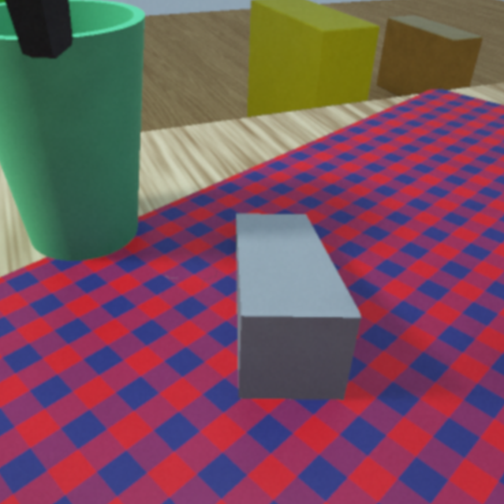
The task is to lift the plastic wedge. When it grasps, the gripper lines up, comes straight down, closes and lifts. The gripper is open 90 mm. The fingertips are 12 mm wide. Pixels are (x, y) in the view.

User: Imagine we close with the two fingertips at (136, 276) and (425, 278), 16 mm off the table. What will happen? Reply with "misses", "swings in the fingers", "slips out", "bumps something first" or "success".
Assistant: success
